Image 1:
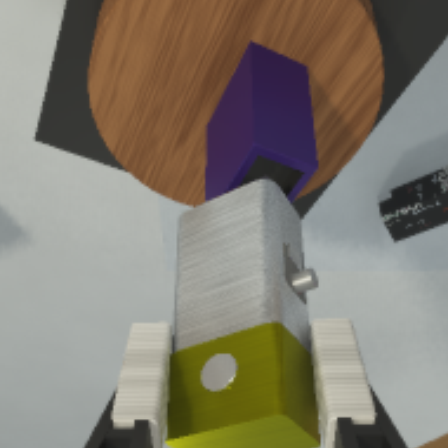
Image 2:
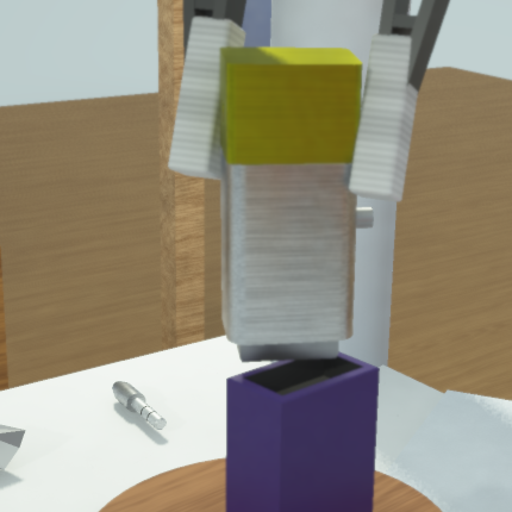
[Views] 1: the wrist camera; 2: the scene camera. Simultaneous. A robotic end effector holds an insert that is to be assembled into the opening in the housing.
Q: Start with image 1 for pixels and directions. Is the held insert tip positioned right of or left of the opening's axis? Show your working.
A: Tip at (239,203), opening at (258,198)
Gap along the axis ≈ 3.8 mm
Pushed straight in, it lands at (238,193)
Its miss has a component of 19.2 px left
Scale that way ≈ 3.44 px/mm
Offset = 19.2 / 3.44 = 5.6 mm
So: left
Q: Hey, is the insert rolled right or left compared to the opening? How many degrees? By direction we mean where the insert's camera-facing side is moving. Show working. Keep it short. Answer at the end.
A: Across its tip, its midline runs from (204,217) to (275,187)
Matched to the opening, that would run from (222,228) to (257,175)
So it's rolled about 35° right
So: right, 35°
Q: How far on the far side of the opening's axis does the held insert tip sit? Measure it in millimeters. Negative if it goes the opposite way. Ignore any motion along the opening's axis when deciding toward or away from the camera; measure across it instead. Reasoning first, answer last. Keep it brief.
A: Image 1: tip at (239,203), opening at (258,198)
Image 2: tip at (286,351), opening at (304,372)
Let g be the gap along the axis, d the offset away from image 1's camera, and s the offset to the right in image 1
s ≈ -5.6 mm
In image 1 it looks 0.9 mm out along the axis: 0.69 g + 0.72 d + 0.02 s = 0.9
In image 2 it looks 5.0 mm out along the axis: 0.92 g - 0.37 d - 0.12 s = 5.0
Solving: g = 3.8 mm, d = -2.2 mm
So: -2.2
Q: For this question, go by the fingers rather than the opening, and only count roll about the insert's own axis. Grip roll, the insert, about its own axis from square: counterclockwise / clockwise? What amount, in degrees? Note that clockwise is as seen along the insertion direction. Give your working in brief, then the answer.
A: Across its tip, its midline runs from (204,217) to (275,187)
Square in the fingers, that would run from (198,204) to (279,201)
So it's rolled about 29° counterclockwise
So: counterclockwise, 29°
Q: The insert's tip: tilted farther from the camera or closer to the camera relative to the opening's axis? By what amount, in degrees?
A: closer, 2°
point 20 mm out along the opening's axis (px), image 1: (260,250)
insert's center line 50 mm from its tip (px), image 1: (241,353)
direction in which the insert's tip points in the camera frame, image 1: [0.01, -0.88, 0.47]
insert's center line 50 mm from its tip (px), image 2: (288,158)
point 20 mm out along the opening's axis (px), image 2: (306,296)
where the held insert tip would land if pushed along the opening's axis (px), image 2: (286,365)
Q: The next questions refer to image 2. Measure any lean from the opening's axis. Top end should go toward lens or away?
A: away
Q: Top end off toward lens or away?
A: toward
